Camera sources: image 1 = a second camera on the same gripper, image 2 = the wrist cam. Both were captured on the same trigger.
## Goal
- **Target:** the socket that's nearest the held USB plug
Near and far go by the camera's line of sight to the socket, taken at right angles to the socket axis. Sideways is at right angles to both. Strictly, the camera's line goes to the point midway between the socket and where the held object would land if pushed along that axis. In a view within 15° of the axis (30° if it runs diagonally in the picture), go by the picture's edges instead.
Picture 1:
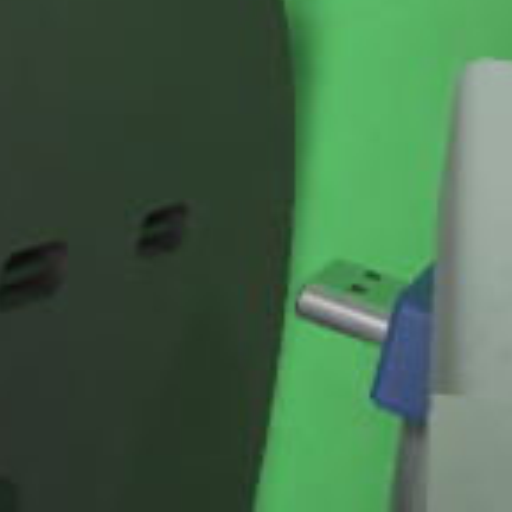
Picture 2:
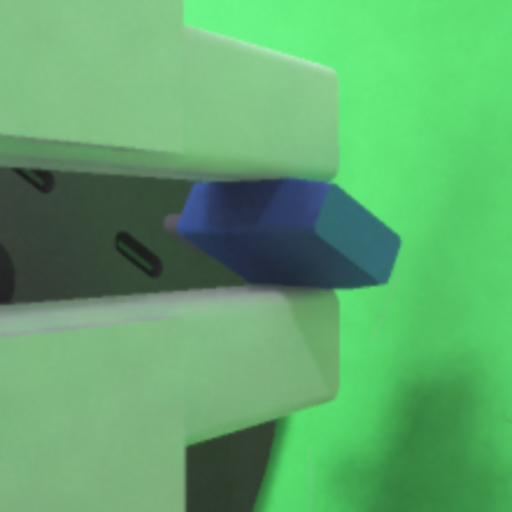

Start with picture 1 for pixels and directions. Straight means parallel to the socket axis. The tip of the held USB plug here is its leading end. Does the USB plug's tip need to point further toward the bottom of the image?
Yes

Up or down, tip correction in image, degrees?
Down 10.0°

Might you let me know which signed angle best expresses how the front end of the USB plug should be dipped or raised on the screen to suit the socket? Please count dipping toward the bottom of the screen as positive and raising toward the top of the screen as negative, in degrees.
+10.0°

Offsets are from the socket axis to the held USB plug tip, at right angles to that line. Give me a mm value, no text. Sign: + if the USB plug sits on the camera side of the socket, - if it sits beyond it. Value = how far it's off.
3.1

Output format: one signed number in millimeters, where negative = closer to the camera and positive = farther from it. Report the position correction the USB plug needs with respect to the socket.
3.1

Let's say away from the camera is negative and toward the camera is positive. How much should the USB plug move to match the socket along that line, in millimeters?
-3.1 mm

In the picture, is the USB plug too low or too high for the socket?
It's too low in the picture.
